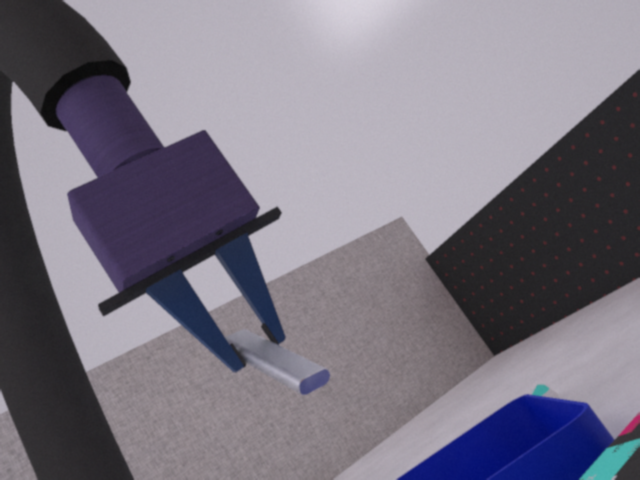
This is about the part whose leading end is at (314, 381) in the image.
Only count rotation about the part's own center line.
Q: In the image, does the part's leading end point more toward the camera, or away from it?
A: toward

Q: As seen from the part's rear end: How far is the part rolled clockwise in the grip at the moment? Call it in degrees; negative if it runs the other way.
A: -12
